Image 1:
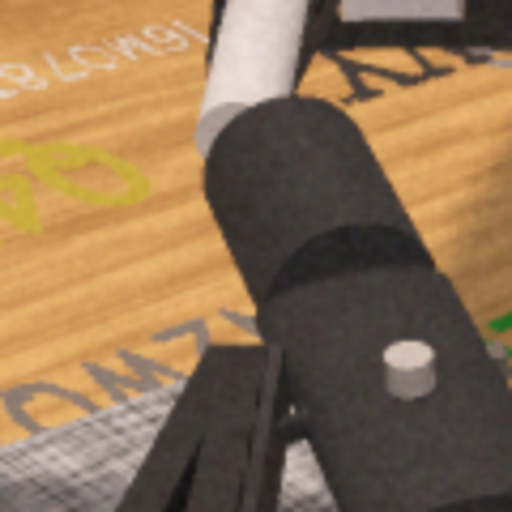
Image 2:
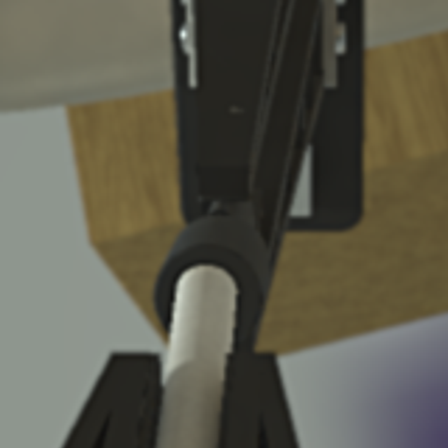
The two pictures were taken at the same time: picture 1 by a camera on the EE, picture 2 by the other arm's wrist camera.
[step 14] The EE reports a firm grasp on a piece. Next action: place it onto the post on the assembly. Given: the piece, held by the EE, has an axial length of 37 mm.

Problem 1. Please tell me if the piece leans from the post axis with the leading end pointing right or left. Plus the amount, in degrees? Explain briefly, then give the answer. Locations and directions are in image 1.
Leading end at (285, 168)
30 mm back along its center line: (430, 454)
If it were straight, that would be at (228, 470)
The difference has a component of 194.2 px right
At about 20.39 px/mm, that's 194.2 / 20.39 = 9.5 mm
Its tail end leans asin(9.5 / 30) = 18° that way, so its leading end points left
Answer: 18 degrees left

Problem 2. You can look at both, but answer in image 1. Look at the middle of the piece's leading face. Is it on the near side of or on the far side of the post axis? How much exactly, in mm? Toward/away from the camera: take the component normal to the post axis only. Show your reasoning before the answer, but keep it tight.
Image 1: leading end at (285, 168), post at (237, 139)
Image 2: leading end at (207, 298), post at (206, 291)
Let g be the gap along the axis, d the offset away from image 1's camera, and s the offset to the right in image 1
s ≈ 3.0 mm
In image 1 it looks 1.0 mm out along the axis: 0.5 g + 0.87 d - 0.01 s = 1.0
In image 2 it looks 0.1 mm across the axis (right is positive): 0.93 d + 0.38 s = 0.1
Solving: g = 4.0 mm, d = -1.1 mm
Answer: 1.1 mm to the near side

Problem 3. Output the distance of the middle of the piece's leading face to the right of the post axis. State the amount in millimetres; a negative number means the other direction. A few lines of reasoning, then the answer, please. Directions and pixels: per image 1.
Leading end at (285, 168), post at (237, 139)
Gap along the axis ≈ 4.0 mm
Pushed straight on, it lands at (291, 135)
Its miss has a component of 51.5 px right
Scale that way ≈ 17.25 px/mm
Offset = 51.5 / 17.25 = 3.0 mm
Answer: 3.0
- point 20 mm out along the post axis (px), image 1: (198, 323)
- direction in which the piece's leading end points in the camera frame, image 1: [-0.35, -0.53, 0.77]
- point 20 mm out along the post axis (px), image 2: (218, 182)
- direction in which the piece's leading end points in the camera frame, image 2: [-0.01, 0.23, -0.97]
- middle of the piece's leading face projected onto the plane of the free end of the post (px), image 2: (204, 322)
